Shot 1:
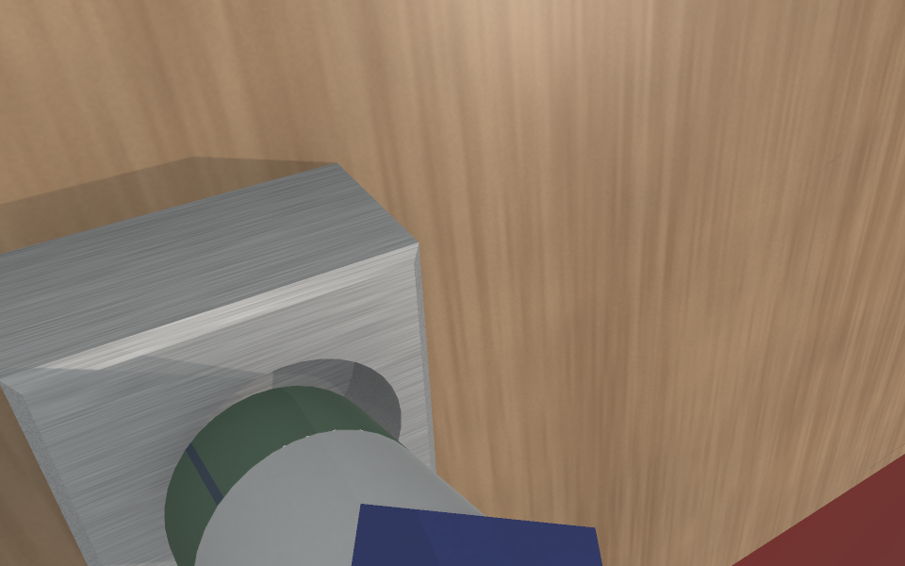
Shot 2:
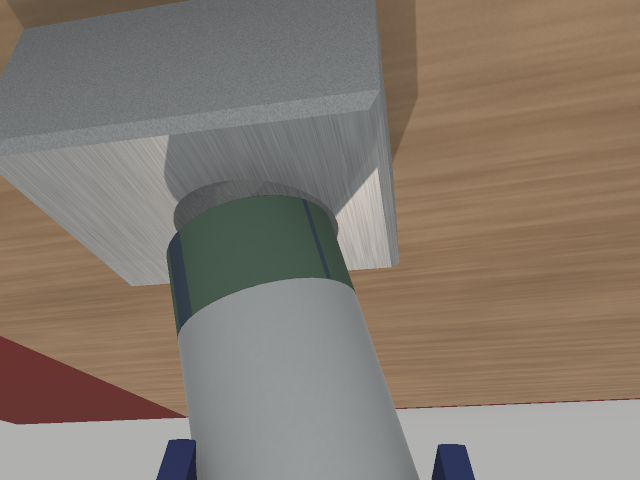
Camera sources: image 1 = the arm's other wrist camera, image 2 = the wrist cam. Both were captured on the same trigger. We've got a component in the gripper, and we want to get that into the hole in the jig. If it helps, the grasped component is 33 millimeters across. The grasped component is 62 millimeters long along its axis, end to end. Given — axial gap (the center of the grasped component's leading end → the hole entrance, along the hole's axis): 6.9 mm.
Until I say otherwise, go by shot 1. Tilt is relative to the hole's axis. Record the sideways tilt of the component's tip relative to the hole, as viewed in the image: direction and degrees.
Left, 6°
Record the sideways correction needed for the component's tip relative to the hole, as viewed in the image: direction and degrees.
Right, 6°
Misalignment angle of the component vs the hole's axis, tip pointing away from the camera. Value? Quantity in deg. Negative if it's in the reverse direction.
15
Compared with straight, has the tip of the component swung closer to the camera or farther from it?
farther
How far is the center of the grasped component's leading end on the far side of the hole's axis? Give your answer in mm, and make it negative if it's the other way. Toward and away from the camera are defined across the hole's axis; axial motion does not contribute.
-2
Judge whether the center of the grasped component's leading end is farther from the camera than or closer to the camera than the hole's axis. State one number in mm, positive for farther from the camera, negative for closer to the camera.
-2
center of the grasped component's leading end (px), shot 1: (281, 492)
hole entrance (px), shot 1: (299, 454)
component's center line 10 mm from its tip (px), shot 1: (305, 525)
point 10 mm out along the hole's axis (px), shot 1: (323, 497)
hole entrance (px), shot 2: (257, 229)
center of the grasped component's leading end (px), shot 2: (251, 245)
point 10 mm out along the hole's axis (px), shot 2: (253, 270)
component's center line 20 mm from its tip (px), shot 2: (274, 337)
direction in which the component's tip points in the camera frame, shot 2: [-0.27, -0.83, 0.49]
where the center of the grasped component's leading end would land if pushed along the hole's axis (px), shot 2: (254, 216)
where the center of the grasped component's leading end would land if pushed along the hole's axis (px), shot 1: (266, 462)
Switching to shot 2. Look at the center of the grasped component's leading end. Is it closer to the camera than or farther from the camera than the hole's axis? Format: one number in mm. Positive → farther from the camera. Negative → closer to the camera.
-5
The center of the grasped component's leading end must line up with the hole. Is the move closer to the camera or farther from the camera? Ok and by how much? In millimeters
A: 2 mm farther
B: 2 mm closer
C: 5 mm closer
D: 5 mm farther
D
